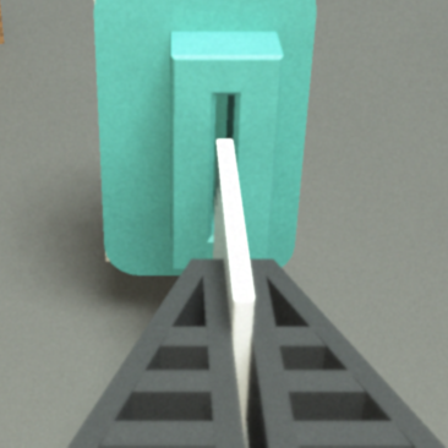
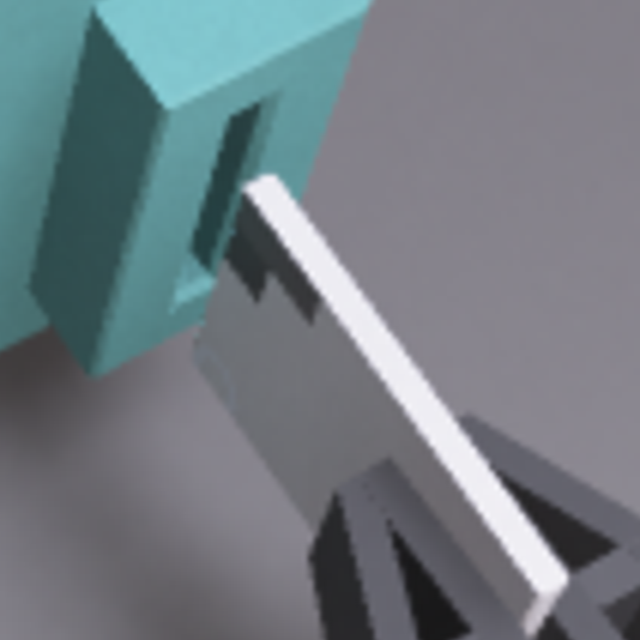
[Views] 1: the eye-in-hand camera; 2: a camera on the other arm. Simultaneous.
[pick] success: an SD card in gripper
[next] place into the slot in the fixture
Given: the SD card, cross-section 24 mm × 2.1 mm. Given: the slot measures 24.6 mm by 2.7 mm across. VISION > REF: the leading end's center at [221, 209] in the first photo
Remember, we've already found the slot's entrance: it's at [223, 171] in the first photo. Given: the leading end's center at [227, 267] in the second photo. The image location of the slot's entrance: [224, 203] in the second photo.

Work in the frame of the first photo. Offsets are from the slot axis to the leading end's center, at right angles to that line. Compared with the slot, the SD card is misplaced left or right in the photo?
Left

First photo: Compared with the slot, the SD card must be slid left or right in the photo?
Right

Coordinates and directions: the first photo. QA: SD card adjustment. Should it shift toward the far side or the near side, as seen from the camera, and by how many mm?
Near side, 5.2 mm

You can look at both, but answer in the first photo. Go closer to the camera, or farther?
Closer.
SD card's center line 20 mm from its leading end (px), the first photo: [231, 305]
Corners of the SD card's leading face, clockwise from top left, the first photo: [216, 138], [231, 138], [226, 272], [212, 272]
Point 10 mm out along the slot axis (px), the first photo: [227, 212]
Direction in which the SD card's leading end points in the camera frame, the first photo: [0.00, -0.46, 0.89]
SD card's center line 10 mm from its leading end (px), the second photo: [313, 386]
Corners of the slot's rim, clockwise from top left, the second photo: [237, 117], [273, 98], [213, 282], [180, 300]
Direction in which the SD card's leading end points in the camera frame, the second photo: [-0.52, -0.79, 0.32]
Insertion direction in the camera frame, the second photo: [-0.52, -0.79, 0.32]
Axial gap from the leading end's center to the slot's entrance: 2.1 mm
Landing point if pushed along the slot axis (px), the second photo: [210, 243]
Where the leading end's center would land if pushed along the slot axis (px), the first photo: [220, 200]

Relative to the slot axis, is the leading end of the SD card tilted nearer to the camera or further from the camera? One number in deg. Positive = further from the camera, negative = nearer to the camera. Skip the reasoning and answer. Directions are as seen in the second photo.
0.0

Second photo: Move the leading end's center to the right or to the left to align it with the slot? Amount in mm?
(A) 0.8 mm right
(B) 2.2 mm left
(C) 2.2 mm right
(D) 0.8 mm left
C

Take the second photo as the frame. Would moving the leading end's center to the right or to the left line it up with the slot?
Right
